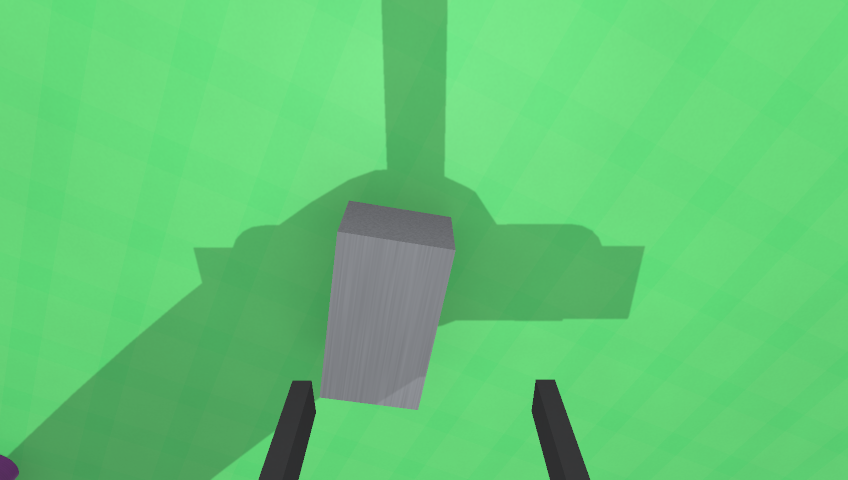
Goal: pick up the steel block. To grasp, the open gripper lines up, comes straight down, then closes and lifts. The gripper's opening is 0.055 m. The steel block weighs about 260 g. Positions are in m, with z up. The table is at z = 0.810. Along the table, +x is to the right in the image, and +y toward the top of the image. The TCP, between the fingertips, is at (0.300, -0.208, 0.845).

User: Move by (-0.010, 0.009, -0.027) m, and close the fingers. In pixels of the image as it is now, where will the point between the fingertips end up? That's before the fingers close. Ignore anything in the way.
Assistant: (389, 303)

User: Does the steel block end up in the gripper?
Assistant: Yes
